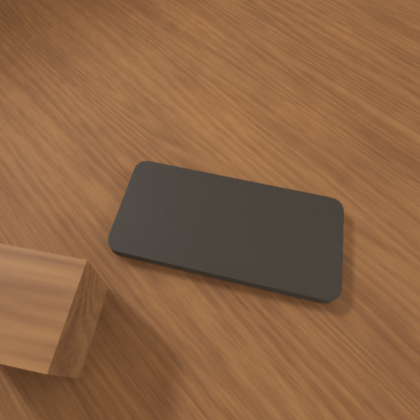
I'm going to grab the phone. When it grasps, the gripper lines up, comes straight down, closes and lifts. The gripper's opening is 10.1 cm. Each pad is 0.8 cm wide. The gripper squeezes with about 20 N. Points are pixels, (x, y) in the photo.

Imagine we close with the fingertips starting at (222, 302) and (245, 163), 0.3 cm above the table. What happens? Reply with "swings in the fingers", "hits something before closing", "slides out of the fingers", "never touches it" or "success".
success
